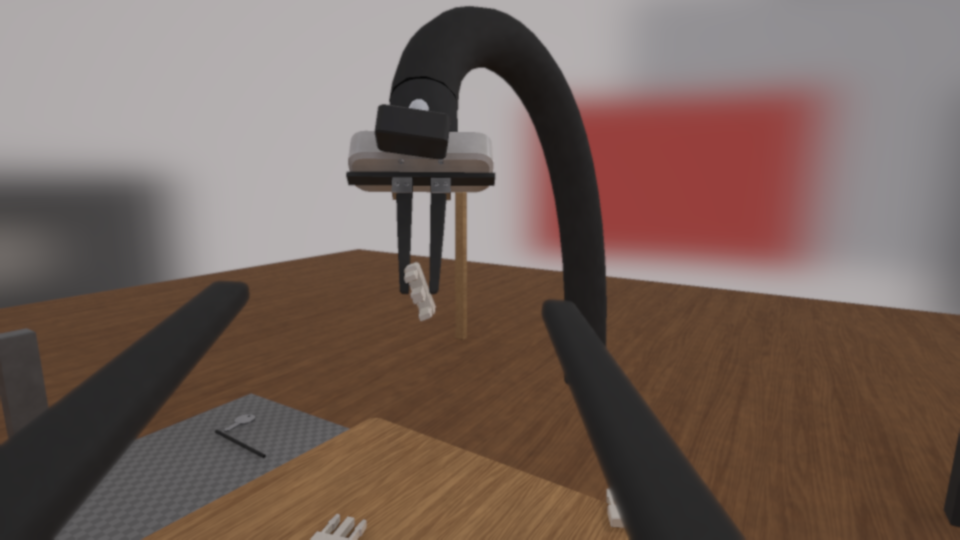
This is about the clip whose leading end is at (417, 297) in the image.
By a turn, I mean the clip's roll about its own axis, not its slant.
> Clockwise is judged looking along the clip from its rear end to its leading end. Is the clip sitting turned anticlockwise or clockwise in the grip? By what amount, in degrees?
20 deg clockwise
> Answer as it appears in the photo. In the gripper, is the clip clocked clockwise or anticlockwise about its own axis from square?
anticlockwise
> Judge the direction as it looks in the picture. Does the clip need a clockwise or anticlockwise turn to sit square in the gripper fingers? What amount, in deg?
20 deg clockwise
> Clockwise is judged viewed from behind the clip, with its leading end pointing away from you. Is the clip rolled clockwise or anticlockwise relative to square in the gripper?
clockwise
